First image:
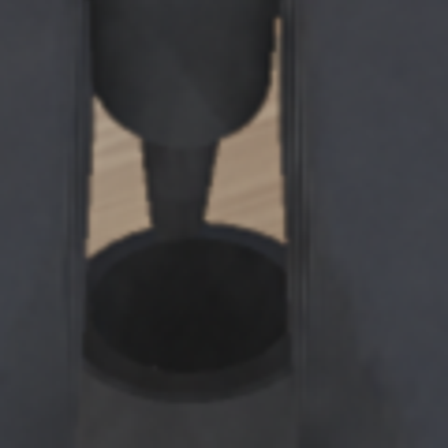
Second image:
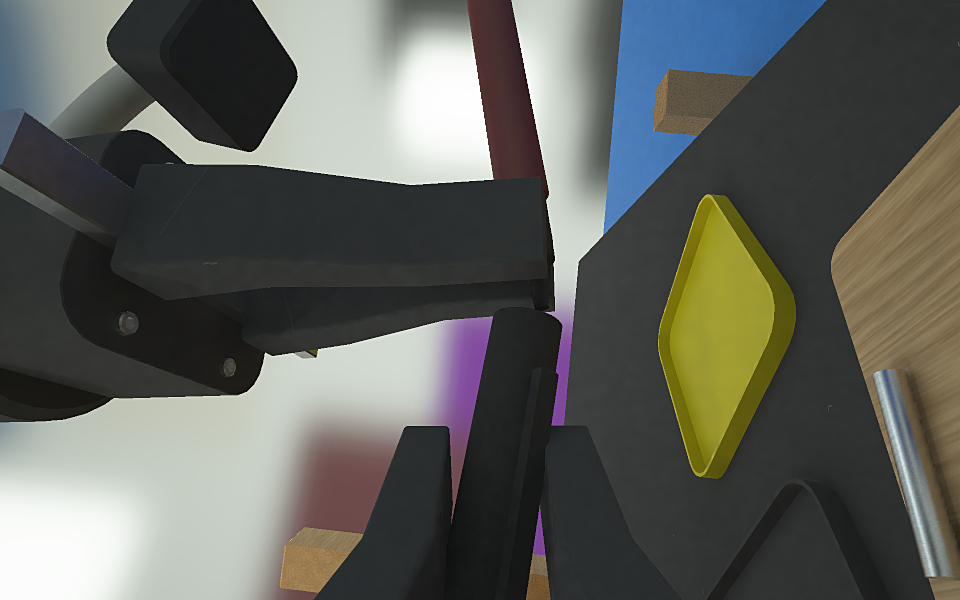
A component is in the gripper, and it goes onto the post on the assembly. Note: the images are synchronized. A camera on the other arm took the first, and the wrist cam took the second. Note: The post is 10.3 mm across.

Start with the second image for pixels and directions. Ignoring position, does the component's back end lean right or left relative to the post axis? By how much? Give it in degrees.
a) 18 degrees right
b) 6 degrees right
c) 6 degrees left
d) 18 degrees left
d
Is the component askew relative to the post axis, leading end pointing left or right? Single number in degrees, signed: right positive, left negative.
18
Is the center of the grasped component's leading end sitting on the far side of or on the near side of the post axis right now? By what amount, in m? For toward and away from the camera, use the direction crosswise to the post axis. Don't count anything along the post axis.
0.0007 m to the near side
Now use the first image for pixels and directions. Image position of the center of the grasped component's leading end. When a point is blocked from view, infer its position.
[193, 301]
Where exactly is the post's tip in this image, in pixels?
[177, 216]
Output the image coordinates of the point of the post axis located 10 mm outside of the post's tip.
[173, 336]
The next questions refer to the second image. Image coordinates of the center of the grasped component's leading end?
[527, 320]
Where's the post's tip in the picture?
[542, 308]
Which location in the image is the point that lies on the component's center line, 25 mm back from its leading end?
[506, 440]
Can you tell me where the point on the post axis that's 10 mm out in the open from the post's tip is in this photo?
[549, 353]
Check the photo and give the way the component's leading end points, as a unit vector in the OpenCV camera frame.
[0.19, -0.91, 0.37]
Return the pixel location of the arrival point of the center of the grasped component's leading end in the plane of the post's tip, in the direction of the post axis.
[526, 309]
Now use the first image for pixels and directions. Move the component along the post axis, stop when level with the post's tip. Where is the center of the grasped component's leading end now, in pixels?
[194, 271]
